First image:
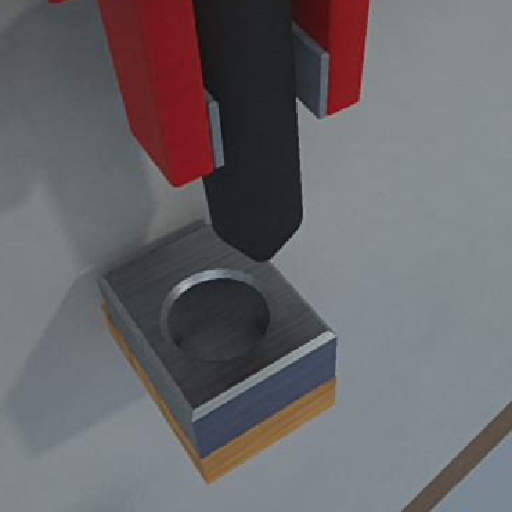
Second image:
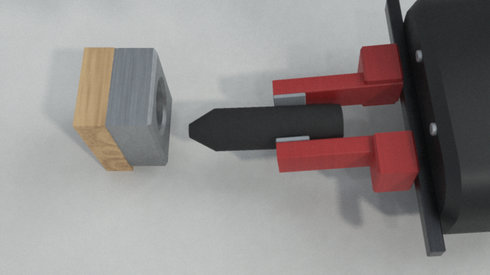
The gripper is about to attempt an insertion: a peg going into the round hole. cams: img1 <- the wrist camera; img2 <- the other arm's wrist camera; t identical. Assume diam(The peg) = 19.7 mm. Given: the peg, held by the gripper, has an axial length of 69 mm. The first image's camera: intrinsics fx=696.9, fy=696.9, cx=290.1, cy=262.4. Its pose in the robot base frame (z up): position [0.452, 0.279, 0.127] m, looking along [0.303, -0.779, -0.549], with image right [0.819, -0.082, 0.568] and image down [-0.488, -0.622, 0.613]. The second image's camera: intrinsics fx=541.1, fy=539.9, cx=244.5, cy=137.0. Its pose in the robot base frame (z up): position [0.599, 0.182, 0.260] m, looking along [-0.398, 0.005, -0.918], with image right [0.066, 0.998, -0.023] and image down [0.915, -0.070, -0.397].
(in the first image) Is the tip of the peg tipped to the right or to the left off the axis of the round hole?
right

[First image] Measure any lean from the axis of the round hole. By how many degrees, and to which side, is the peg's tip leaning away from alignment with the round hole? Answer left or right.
2.2 degrees, right
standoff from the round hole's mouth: 13.6 mm

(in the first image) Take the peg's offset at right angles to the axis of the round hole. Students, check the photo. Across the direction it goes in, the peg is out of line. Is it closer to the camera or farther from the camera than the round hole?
Farther

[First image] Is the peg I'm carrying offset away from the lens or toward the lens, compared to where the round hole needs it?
It's offset away from the lens.
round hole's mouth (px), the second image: x=161, y=105
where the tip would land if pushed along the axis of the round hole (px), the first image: x=264, y=289
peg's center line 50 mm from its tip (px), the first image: x=236, y=60
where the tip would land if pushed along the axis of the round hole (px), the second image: x=159, y=130
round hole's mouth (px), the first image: x=218, y=313
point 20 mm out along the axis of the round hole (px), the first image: x=208, y=256
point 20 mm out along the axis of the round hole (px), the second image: x=204, y=105
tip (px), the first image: x=261, y=251
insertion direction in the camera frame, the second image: [-1.00, 0.00, 0.03]

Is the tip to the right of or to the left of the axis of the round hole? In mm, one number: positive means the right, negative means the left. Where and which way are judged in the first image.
11.7

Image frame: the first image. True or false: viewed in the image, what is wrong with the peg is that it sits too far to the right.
True
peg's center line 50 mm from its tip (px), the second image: x=298, y=126

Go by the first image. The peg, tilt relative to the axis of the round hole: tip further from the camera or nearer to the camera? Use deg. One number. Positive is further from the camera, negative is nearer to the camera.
0.8
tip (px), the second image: x=189, y=130

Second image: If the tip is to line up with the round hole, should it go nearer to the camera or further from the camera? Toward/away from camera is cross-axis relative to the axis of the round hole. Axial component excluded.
further

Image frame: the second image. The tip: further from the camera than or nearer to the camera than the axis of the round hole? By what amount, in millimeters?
nearer, 5.8 mm
